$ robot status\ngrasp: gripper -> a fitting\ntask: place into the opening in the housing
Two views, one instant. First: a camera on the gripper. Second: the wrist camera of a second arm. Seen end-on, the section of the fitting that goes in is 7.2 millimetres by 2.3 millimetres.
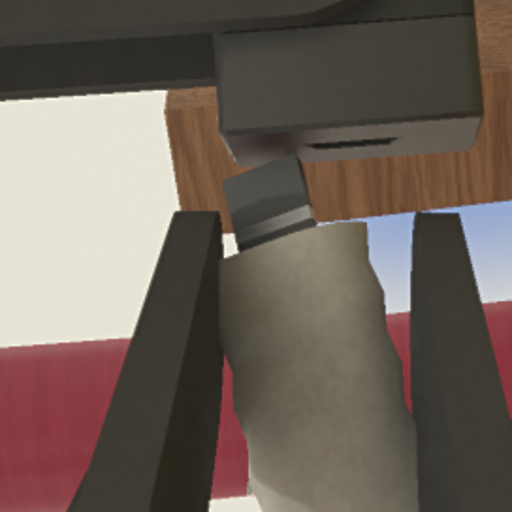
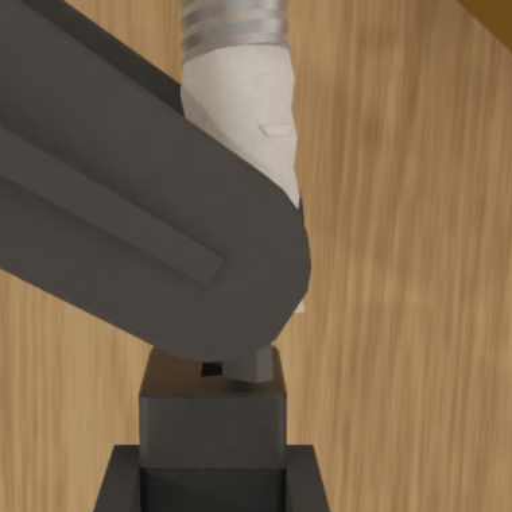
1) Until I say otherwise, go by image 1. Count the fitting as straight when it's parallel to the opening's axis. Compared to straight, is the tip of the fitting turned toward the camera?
No

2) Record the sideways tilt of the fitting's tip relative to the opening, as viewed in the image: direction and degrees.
Left, 9.8°

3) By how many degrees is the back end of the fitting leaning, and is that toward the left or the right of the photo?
9.8°, toward the right.

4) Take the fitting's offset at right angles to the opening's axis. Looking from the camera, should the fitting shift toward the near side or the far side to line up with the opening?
Near side

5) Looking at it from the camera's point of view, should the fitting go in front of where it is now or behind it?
front

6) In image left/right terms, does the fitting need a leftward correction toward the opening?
No
